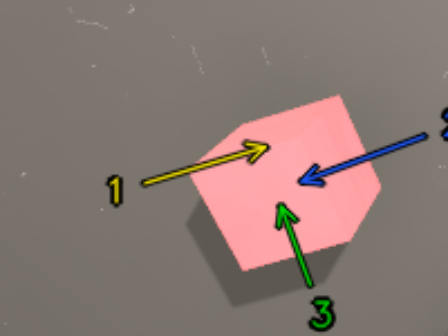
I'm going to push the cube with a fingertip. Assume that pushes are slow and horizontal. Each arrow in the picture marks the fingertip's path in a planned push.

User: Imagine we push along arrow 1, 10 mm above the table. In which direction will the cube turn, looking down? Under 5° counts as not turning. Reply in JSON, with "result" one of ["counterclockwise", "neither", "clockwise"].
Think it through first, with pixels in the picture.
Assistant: The push goes from (144, 183) to (265, 147).
In the picture, it goes mostly right.
The center of mass is at (293, 179). Projected to the push's height, it's at (303, 167).
The push's line passes above the center of mass.
Pushing right, above the center of mass, turns it clockwise.
Answer: {"result": "clockwise"}
